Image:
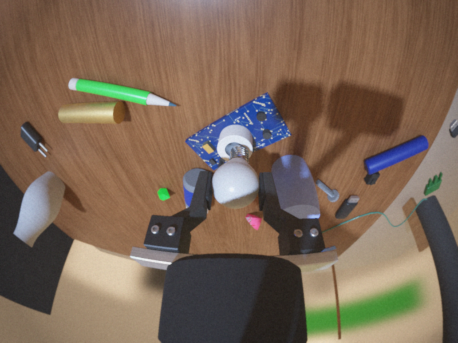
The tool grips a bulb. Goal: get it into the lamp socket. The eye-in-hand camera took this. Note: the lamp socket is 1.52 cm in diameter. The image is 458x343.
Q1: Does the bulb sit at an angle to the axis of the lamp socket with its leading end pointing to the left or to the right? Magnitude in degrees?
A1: Right, 2 degrees
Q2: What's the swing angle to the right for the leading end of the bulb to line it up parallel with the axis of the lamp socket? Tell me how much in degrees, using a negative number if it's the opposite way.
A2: -2
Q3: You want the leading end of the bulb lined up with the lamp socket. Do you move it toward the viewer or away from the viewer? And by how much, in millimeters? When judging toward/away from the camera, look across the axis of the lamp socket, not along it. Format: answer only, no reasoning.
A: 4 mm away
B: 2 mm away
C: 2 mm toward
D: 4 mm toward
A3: B
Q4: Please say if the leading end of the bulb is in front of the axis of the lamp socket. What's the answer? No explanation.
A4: Yes
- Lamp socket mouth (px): (234, 150)
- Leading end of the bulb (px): (239, 152)
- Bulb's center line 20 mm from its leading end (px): (237, 171)
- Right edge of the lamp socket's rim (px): (244, 151)
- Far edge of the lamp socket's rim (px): (234, 157)
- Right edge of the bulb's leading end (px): (248, 153)
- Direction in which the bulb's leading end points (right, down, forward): [0.09, -0.71, 0.69]
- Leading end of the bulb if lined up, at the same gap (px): (234, 153)
